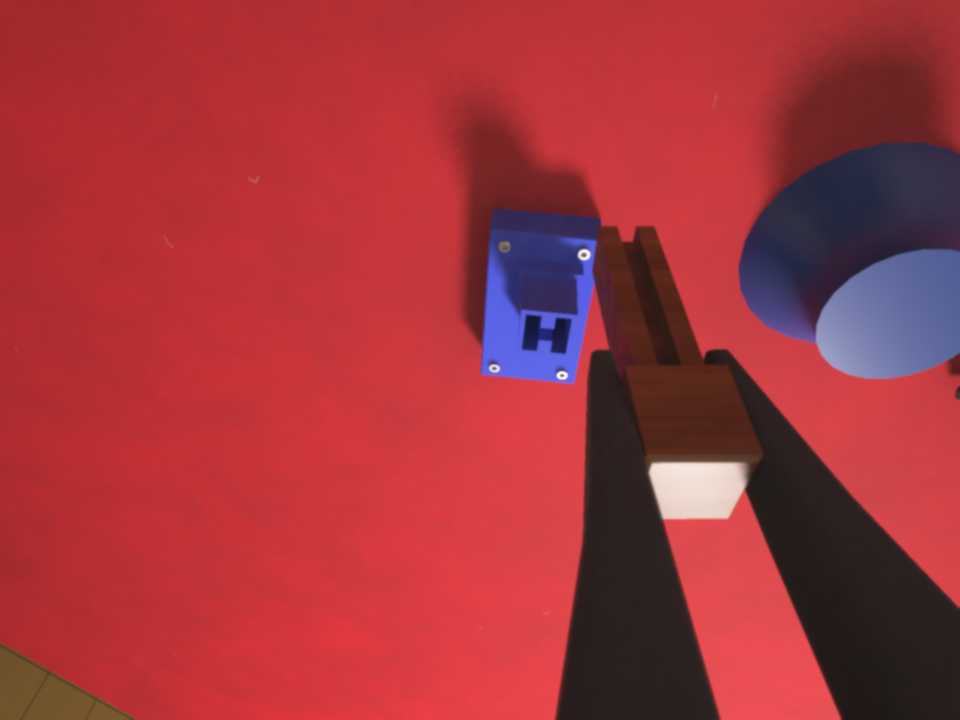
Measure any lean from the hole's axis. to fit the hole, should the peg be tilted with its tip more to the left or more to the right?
right
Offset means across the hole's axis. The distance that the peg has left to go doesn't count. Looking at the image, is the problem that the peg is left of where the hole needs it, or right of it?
It's right of it.
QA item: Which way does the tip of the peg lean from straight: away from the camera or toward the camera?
The tip leans 5.0° toward the camera.
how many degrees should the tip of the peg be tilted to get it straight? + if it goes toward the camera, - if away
-5.0°
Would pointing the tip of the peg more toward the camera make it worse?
Yes
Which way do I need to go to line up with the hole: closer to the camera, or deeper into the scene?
Deeper into the scene.
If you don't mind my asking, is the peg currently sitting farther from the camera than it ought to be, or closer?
closer
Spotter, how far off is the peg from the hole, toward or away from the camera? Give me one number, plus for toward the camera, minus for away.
+37.7 mm
